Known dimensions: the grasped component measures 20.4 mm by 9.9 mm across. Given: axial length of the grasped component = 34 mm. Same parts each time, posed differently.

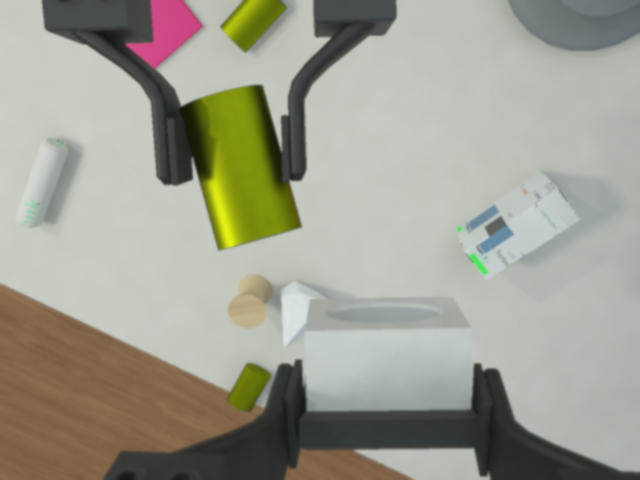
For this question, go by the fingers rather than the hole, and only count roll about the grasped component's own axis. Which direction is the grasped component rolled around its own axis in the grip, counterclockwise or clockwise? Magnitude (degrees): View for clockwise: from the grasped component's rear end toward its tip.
Clockwise, 1.4°
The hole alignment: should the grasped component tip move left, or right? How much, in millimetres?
Right, 26.0 mm
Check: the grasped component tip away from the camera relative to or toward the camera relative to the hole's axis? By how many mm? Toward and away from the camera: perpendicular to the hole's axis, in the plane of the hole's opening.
Away, 21.0 mm
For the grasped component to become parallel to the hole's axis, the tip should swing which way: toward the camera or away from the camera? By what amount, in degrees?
Away, 11.7°

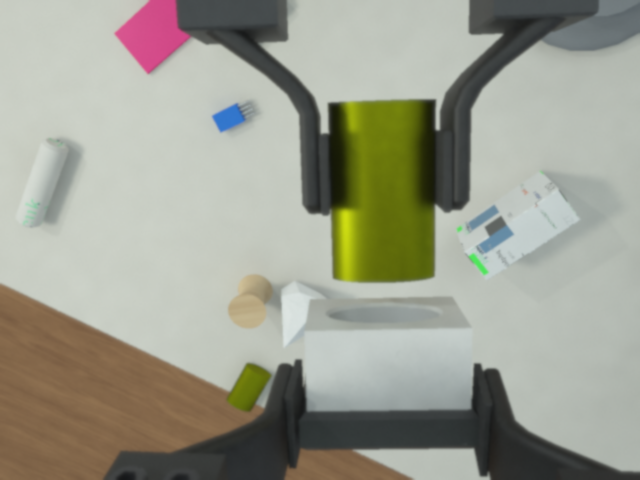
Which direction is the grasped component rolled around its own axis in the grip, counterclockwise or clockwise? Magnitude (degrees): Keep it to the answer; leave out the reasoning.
0.0°
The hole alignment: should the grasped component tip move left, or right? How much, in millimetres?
0.0 mm
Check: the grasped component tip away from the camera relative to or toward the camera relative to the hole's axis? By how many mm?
0.0 mm
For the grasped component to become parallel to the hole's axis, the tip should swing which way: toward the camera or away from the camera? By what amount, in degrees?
0.0°

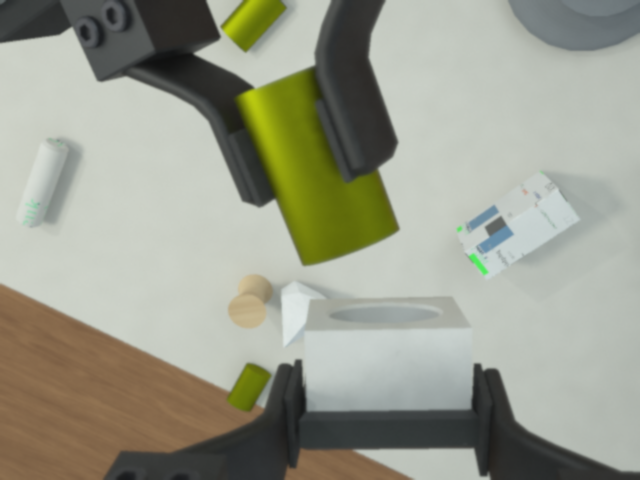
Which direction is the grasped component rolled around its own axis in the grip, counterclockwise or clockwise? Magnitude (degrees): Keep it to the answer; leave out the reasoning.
Counterclockwise, 30.5°
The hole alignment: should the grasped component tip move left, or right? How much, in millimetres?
Right, 6.3 mm
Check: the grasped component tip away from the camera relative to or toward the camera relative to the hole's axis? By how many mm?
Toward, 1.8 mm
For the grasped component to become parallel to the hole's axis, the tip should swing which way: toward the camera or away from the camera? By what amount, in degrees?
Toward, 4.2°

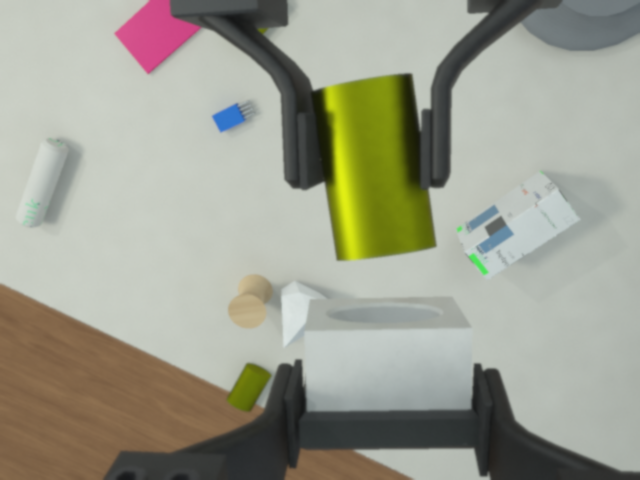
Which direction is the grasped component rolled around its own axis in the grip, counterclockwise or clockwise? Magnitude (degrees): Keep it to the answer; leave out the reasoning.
Counterclockwise, 5.7°
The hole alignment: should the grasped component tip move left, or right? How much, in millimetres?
Left, 0.5 mm
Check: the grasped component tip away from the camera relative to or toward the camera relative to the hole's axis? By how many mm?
Away, 2.6 mm
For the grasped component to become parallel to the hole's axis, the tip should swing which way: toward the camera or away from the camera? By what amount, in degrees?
Away, 5.4°

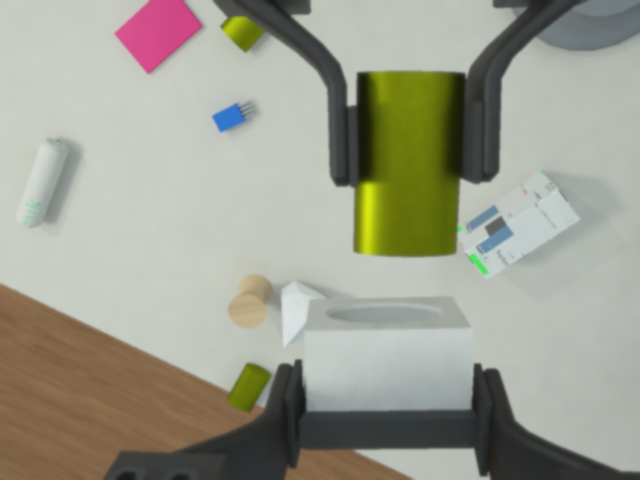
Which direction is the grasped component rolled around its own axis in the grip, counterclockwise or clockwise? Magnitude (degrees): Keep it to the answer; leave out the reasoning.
0.0°
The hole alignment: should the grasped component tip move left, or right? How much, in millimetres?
Left, 4.2 mm

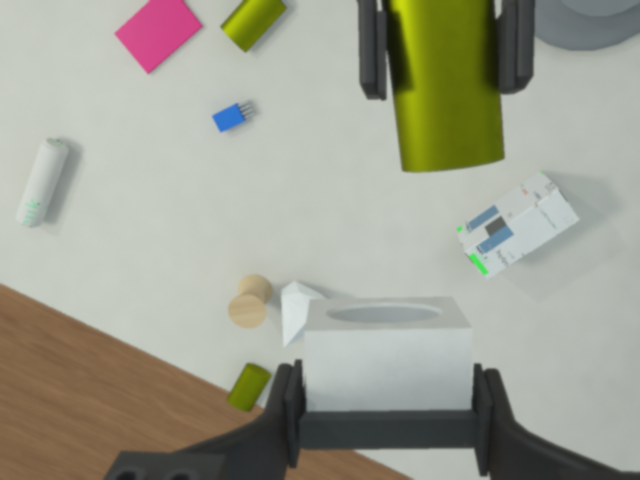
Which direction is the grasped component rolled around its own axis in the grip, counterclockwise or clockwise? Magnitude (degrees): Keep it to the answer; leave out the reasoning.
Clockwise, 2.8°
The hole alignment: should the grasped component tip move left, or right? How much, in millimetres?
Left, 13.5 mm
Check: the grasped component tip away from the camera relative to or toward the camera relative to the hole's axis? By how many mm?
Away, 7.4 mm
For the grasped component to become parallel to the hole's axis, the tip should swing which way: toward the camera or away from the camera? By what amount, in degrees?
Toward, 9.3°

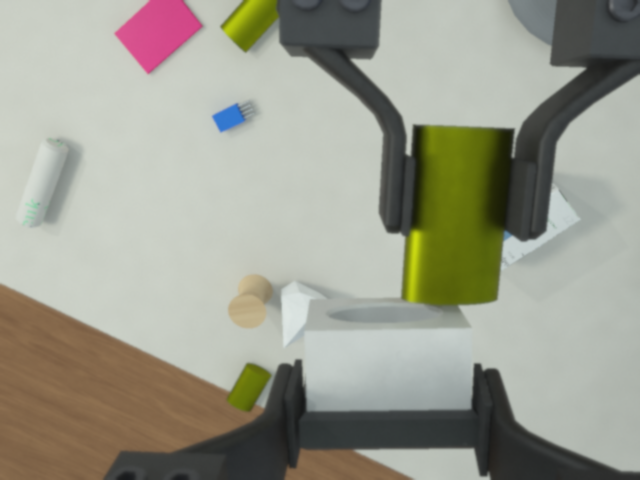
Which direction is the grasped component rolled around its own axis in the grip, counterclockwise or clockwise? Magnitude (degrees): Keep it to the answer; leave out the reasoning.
Counterclockwise, 12.3°
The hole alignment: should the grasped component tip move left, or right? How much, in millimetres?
Left, 13.0 mm
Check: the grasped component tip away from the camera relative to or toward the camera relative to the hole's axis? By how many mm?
Away, 2.9 mm
